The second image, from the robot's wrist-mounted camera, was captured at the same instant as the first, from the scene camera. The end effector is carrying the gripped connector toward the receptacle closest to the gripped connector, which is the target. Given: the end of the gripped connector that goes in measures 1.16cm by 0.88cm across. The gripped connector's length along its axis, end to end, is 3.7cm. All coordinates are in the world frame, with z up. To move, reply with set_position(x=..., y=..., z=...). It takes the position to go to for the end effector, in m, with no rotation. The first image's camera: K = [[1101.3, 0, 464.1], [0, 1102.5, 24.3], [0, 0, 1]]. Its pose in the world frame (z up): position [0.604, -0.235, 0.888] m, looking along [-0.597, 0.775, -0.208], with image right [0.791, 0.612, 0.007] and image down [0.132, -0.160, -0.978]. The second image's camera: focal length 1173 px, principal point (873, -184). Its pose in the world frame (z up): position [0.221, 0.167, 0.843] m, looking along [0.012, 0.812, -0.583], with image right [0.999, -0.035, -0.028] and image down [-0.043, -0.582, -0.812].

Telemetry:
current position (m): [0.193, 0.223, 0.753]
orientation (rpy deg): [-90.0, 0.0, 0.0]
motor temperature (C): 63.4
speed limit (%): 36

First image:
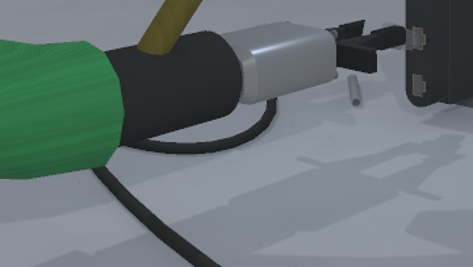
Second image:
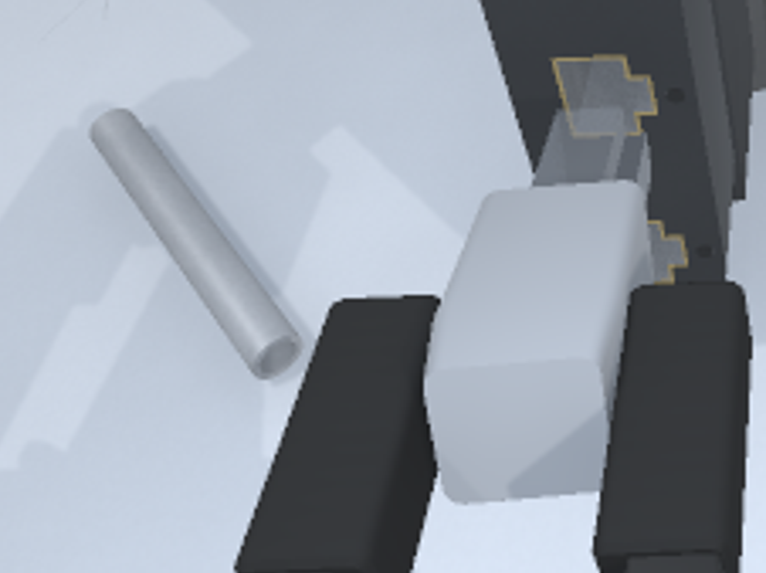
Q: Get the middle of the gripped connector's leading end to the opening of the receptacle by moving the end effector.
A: set_position(x=0.192, y=0.231, z=0.753)
